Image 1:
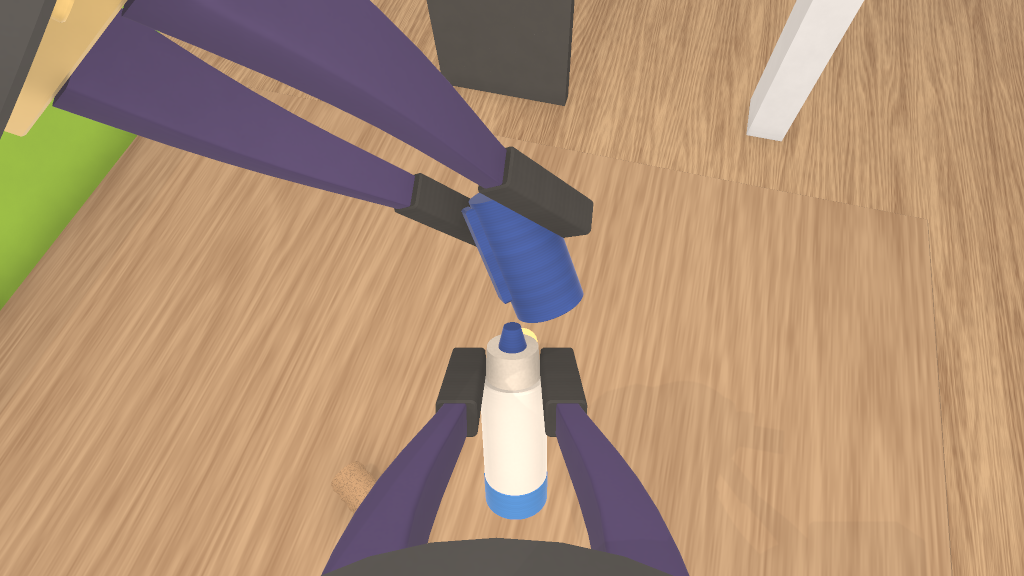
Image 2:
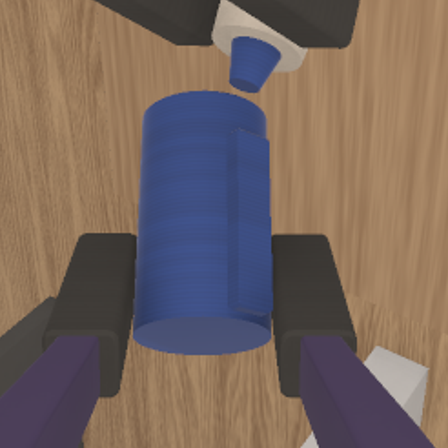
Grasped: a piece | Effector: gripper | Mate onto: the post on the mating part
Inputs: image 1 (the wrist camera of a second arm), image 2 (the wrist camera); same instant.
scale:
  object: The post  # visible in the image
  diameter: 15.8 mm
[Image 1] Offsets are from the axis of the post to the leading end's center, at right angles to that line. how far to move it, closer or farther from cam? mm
closer, 6 mm
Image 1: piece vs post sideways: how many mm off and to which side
10 mm, right
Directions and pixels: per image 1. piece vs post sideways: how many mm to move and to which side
10 mm, left
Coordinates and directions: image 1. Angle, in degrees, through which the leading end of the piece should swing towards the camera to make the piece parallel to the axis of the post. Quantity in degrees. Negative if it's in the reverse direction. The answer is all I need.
-2.5
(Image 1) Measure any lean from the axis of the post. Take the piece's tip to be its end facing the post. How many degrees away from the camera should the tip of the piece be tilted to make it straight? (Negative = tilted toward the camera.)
2.5°
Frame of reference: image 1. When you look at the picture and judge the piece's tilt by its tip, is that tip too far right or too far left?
The tip is too far right.
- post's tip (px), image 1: (512, 326)
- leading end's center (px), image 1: (550, 304)
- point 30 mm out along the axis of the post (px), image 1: (509, 219)
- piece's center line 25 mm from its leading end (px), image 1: (517, 222)
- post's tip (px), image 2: (244, 85)
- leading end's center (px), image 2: (204, 120)
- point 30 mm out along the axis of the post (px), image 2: (178, 278)
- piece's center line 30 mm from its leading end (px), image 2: (202, 305)
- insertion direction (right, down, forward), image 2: [0.31, -0.90, 0.32]
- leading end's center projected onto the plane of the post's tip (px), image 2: (211, 101)
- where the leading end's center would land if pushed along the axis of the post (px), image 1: (549, 315)
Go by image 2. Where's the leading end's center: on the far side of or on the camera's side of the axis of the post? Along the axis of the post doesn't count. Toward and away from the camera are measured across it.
far side
